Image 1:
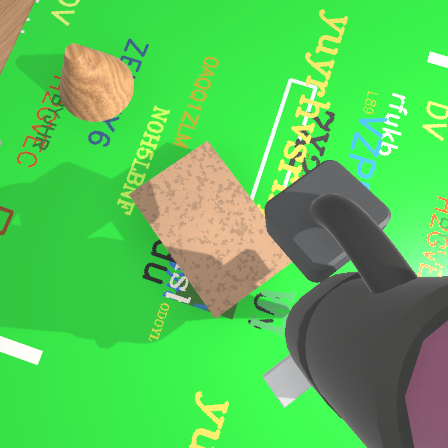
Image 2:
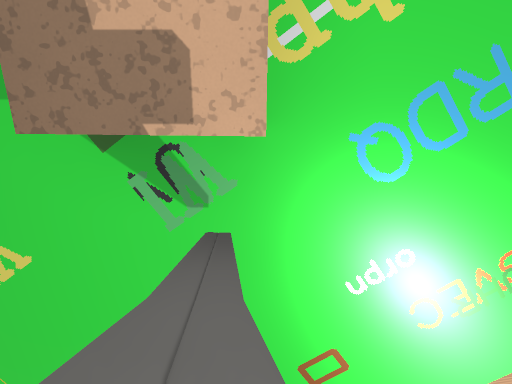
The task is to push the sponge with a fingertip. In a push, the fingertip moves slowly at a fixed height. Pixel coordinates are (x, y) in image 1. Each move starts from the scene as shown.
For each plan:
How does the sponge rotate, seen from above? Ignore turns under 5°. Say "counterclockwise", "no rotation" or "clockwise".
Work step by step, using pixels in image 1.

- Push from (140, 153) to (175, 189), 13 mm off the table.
Center of mass: (212, 229)
Looking along the push, its line passes 1 mm left of the center of mass.
That leaves almost no lever to turn it.
Answer: no rotation

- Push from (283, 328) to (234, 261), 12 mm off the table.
Center of mass: (212, 229)
The line of the push goes through the center of mass.
That leaves almost no lever to turn it.
Answer: no rotation

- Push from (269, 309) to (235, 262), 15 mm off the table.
Center of mass: (212, 229)
The line of the push goes through the center of mass.
That leaves almost no lever to turn it.
Answer: no rotation

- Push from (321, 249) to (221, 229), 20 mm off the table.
Center of mass: (212, 229)
The line of the push goes through the center of mass.
The fingertip meets that side 47° from head-on, so it slides along it, and the force ends up left of the center of mass.
That turns it clockwise.
Answer: clockwise

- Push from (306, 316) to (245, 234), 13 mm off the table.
Center of mass: (212, 229)
Looking along the push, its line passes 19 mm right of the center of mass.
Pushing on the right turns it counterclockwise.
Answer: counterclockwise

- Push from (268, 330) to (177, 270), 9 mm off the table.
Center of mass: (212, 229)
Looking along the push, its line passes 41 mm left of the center of mass.
Pushing on the left turns it clockwise.
Answer: clockwise
